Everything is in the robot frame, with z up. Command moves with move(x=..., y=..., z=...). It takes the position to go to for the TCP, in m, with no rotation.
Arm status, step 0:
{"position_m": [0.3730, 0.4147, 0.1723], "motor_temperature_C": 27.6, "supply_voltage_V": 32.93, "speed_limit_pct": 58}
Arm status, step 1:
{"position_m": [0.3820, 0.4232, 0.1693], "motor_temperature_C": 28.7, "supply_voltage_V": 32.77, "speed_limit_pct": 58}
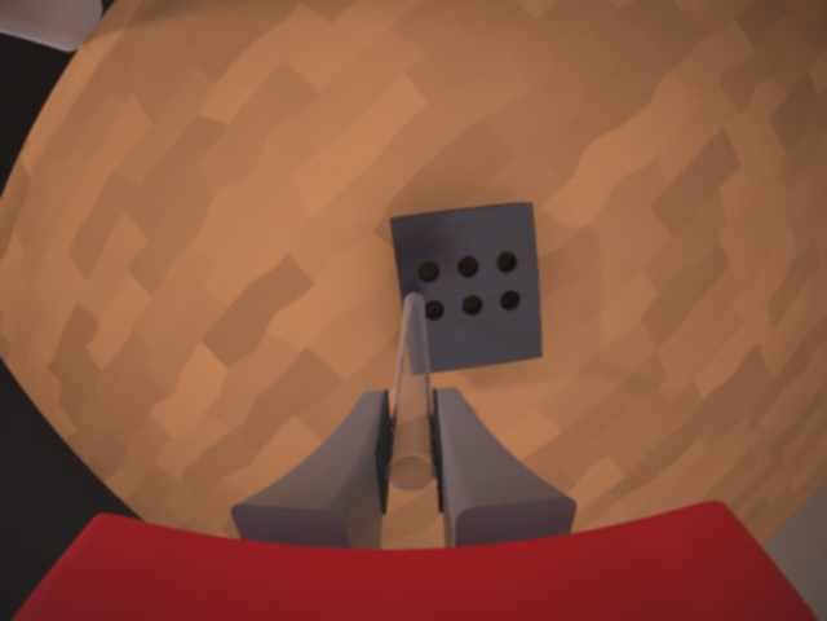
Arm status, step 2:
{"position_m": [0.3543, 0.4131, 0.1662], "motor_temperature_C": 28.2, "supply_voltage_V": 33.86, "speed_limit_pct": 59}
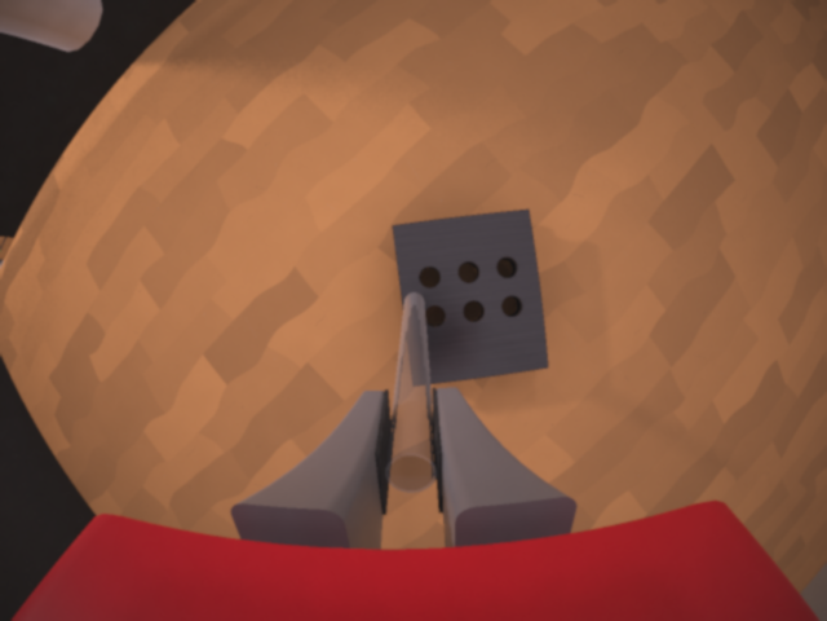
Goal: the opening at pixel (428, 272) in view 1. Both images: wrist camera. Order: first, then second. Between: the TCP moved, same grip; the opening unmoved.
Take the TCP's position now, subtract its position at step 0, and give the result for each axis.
[-0.0187, -0.0016, -0.0061]
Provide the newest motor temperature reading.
28.2 C
